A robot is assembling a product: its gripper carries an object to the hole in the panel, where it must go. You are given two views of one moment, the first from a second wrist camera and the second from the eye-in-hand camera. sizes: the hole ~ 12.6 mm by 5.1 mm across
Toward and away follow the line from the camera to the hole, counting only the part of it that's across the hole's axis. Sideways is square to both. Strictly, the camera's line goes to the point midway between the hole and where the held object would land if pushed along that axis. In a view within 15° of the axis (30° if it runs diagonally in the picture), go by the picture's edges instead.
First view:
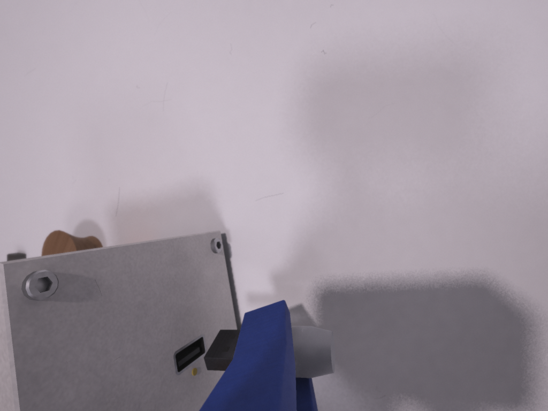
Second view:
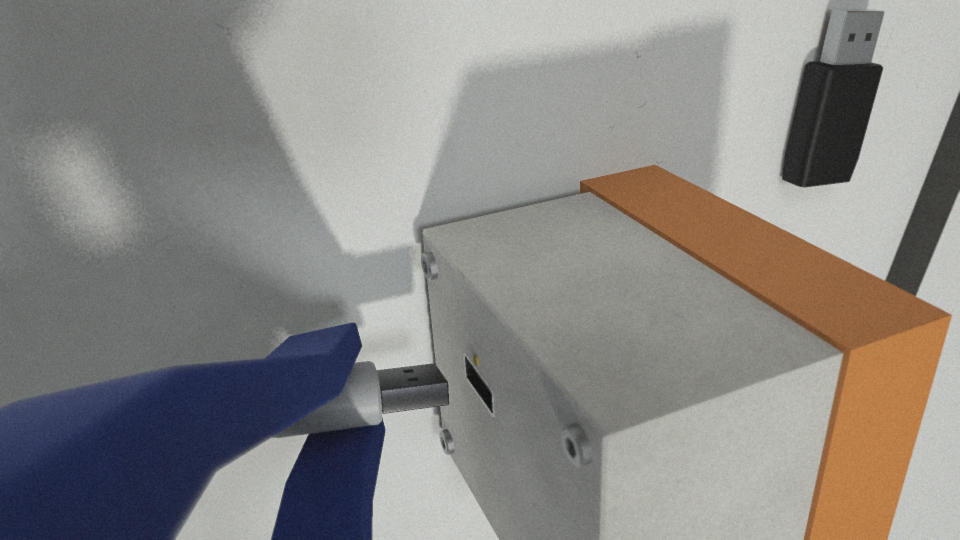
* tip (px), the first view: (213, 348)

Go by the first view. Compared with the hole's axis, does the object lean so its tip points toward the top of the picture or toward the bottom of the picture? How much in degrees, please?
1 degree up
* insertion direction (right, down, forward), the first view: [-0.90, 0.20, 0.40]
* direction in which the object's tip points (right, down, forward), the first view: [-0.96, 0.11, 0.26]
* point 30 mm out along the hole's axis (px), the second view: (317, 433)

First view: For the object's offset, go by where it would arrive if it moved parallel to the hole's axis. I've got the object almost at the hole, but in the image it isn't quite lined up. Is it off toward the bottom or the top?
top
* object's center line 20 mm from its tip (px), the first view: (277, 350)
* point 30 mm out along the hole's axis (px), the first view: (281, 353)
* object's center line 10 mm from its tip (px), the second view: (388, 390)
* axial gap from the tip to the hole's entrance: 6 mm

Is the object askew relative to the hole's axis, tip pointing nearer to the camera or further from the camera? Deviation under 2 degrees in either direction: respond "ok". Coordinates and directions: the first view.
nearer
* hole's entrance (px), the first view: (191, 353)
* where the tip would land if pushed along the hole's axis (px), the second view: (471, 374)

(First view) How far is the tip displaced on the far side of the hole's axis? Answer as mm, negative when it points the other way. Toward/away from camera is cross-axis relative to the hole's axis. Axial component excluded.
+3

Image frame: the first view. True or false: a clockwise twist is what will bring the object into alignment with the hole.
True

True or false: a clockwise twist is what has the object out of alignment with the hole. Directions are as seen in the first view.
False
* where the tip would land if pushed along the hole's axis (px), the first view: (198, 348)
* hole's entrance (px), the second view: (478, 383)
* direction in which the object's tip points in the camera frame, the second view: [0.97, -0.09, 0.24]
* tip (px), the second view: (442, 383)
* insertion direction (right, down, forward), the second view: [0.92, -0.23, 0.32]
